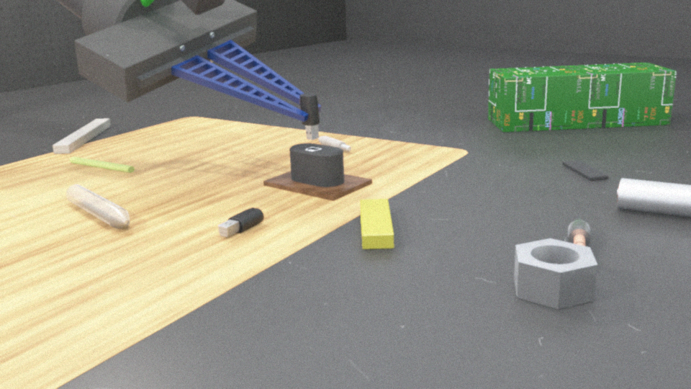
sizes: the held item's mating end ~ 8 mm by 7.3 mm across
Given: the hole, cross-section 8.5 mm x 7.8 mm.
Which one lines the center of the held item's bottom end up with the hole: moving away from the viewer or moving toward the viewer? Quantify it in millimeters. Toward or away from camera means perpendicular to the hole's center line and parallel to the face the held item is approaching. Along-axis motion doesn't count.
Unclear from this view: probably between 3.0 mm toward and 10.0 mm away. I'd look again from closer, or from another side.
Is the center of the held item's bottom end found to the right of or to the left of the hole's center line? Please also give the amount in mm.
0.1 mm right
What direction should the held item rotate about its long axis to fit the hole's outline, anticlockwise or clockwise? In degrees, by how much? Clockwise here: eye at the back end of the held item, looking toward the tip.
Hard to tell from this view: probably between 28.0° clockwise and 17.0° anticlockwise. I'd look again from closer, or from another side.
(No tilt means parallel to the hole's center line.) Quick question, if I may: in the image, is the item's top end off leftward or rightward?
It is off 2.4° leftward.
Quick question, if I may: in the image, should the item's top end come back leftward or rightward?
It should come back 2.4° rightward.
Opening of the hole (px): (312, 149)
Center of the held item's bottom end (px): (312, 138)
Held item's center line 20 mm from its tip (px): (309, 113)
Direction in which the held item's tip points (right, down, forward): [0.07, 0.93, 0.36]
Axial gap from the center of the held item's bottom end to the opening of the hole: 8.7 mm
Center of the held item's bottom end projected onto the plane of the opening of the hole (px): (312, 149)
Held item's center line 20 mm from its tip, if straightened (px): (311, 113)
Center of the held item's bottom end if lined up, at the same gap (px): (312, 138)
